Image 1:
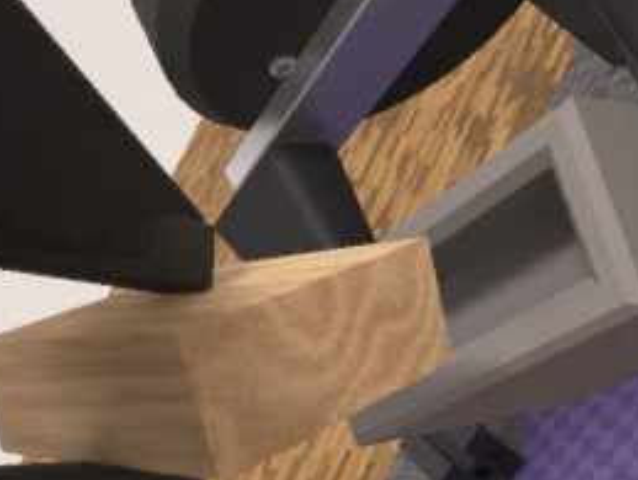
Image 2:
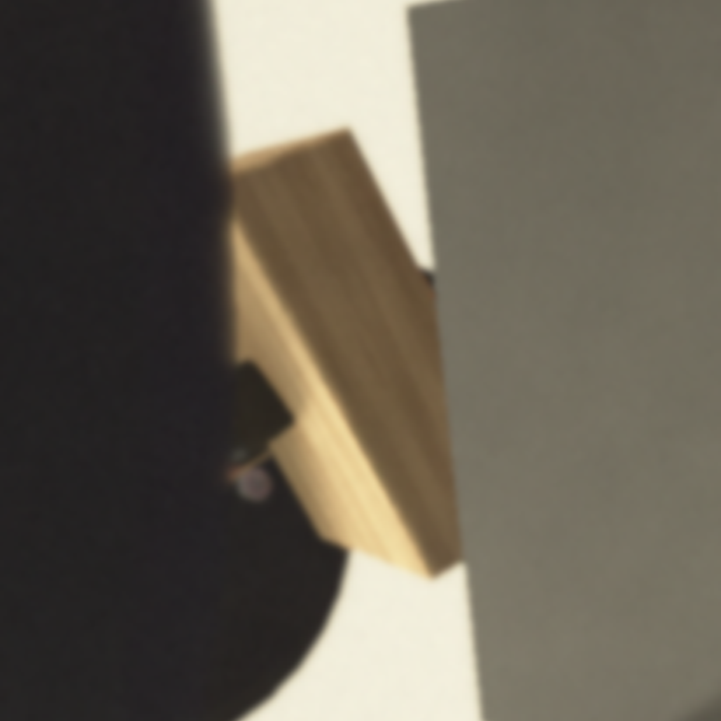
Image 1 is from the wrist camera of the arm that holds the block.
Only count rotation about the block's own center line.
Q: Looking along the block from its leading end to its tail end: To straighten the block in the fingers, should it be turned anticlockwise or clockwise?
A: Anticlockwise
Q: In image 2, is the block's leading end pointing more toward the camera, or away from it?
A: Toward
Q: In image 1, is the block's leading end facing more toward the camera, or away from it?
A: Away
